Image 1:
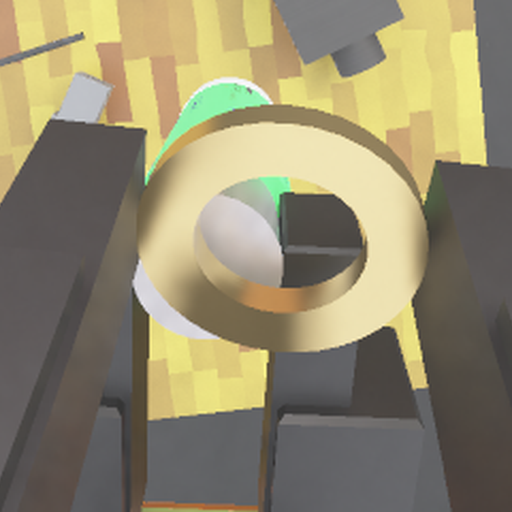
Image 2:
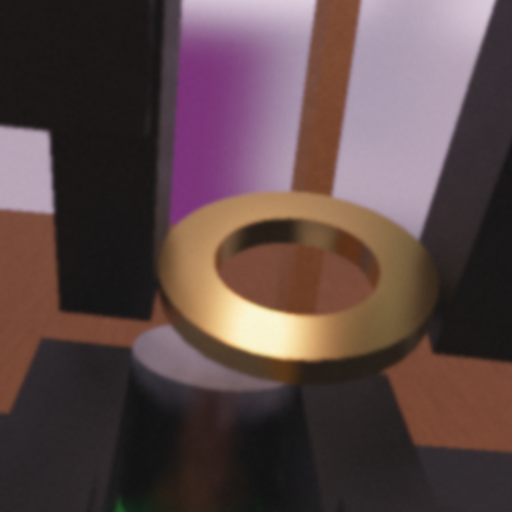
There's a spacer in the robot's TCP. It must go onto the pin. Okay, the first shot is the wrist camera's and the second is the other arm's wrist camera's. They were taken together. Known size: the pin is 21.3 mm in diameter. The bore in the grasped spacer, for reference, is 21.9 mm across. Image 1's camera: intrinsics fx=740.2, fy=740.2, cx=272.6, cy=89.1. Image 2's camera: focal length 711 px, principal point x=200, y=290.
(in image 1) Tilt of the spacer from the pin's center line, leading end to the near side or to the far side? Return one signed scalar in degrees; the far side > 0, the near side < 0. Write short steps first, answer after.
If it were straight, the spacer would be seen about 18° from end-on
It's seen about 39° from end-on
Its rear end leans 39 - 18 = 21° to the far side, so its leading end points to the near side
Final answer: -21

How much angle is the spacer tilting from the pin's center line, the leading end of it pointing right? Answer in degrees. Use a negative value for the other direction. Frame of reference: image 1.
6

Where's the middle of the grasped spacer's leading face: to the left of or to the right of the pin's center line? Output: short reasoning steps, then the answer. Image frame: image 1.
Leading end at x=282, y=225, pin at x=207, y=267
Gap along the axis ≈ 6.9 mm
Pushed straight on, it lands at x=280, y=209
Its miss has a component of 71.5 px right
Scale that way ≈ 7.17 px/mm
Offset = 71.5 / 7.17 = 10.0 mm
Final answer: right

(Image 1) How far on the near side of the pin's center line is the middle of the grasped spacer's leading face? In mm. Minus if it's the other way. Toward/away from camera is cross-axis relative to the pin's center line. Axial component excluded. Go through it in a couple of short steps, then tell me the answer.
Image 1: leading end at x=282, y=225, pin at x=207, y=267
Image 2: leading end at x=293, y=289, pin at x=217, y=353
Let g be the gap along the axis, d the offset away from image 1's camera, and s the offset to the right in image 1
s ≈ 10.0 mm
In image 1 it looks -6.7 mm out along the axis: 0.36 g + 0.92 d - 0.12 s = -6.7
In image 2 it looks 10.0 mm out along the axis: 0.93 g - 0.37 d + 0.04 s = 10.0
Solving: g = 6.9 mm, d = -8.7 mm
Final answer: 8.7
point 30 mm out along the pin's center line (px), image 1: x=189, y=379
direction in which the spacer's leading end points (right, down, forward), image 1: [0.09, -0.48, 0.87]
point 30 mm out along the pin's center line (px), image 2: x=249, y=110
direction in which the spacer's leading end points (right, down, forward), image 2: [-0.01, 0.78, 0.62]
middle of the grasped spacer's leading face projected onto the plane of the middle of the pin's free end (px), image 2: x=285, y=336
